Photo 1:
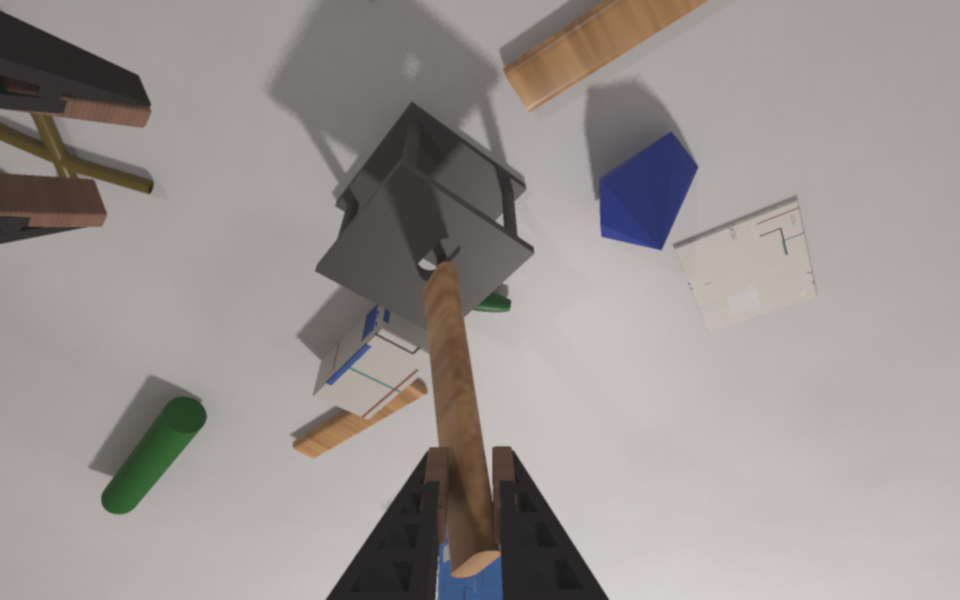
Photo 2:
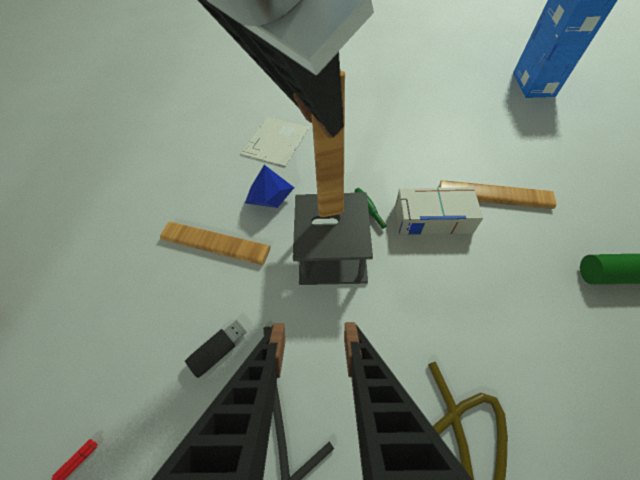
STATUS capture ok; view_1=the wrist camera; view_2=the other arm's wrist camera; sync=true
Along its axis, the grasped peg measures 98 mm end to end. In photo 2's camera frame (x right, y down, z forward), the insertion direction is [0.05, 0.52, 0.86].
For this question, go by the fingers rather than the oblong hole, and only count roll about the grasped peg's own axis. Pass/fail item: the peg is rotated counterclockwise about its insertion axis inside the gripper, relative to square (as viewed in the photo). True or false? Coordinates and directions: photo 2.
False
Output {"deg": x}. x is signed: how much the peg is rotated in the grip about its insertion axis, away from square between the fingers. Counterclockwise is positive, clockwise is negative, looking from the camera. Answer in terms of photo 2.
{"deg": -27}
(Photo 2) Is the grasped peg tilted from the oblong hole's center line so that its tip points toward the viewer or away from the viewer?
Toward
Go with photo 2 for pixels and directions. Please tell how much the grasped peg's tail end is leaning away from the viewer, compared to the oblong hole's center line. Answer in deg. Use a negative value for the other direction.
+9
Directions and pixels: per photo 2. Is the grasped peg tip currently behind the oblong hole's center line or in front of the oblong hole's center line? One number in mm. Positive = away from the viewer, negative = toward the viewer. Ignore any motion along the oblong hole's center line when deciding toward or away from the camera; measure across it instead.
+4
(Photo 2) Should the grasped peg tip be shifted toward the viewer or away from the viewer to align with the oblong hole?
Toward
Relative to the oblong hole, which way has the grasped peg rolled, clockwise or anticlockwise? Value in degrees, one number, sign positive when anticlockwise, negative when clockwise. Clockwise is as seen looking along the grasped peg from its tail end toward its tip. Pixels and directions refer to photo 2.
+13
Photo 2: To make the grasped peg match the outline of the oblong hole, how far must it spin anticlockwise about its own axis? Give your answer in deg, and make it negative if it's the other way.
-13
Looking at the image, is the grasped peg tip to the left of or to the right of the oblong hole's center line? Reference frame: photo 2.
Right
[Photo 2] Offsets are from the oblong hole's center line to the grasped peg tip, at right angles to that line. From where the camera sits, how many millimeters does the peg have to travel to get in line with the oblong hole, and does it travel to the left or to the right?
5 mm, to the left
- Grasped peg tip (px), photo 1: (439, 280)
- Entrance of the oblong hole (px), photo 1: (438, 258)
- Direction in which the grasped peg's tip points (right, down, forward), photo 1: [-0.14, -0.74, 0.65]
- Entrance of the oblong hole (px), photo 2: (324, 220)
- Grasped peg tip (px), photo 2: (331, 212)
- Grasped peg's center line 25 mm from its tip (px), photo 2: (330, 185)
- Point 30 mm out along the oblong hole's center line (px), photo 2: (323, 194)
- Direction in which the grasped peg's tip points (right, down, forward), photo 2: [0.05, 0.65, 0.76]
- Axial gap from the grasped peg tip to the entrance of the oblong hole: 4 mm
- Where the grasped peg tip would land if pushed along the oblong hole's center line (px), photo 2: (331, 215)
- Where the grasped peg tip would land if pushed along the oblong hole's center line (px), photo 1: (439, 272)
